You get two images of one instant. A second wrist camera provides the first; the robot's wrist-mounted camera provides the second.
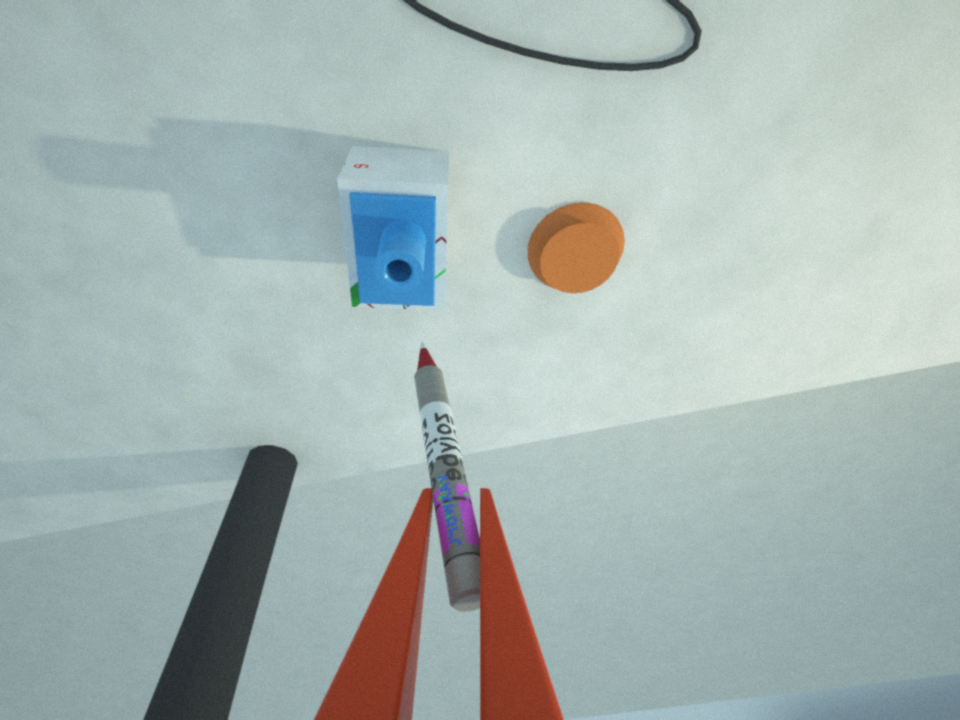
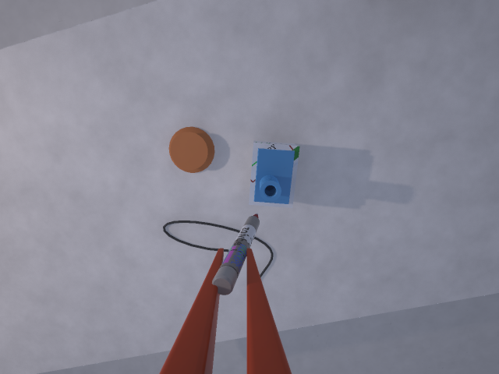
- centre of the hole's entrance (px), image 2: [270, 191]
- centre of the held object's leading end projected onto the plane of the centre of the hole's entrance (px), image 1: [428, 263]
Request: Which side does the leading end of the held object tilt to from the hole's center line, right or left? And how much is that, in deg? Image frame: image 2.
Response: right, 9.4 degrees
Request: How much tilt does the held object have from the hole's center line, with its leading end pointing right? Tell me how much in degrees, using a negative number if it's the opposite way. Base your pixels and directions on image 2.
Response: 9.4
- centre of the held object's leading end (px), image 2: [257, 213]
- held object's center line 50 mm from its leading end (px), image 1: [438, 430]
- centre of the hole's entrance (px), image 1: [398, 272]
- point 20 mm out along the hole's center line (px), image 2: [271, 195]
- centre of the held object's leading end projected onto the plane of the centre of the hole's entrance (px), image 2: [257, 195]
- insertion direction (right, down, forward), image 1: [-0.04, -0.65, 0.76]
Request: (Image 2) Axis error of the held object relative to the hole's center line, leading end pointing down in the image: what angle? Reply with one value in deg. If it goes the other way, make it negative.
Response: -0.3
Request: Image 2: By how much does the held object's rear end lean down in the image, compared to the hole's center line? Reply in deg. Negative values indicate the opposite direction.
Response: 0.3
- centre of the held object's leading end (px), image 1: [422, 343]
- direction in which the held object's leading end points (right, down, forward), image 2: [0.20, -0.22, 0.95]
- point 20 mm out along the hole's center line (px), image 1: [395, 293]
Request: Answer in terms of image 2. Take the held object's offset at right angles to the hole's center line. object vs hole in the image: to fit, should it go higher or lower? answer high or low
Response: high
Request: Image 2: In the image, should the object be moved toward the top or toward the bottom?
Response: Top
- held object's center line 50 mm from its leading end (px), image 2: [246, 236]
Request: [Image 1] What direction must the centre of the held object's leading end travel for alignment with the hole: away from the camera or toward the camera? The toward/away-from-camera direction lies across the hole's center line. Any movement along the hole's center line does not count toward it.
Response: away
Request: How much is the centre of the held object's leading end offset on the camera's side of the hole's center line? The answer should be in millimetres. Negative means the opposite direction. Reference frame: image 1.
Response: 7.8
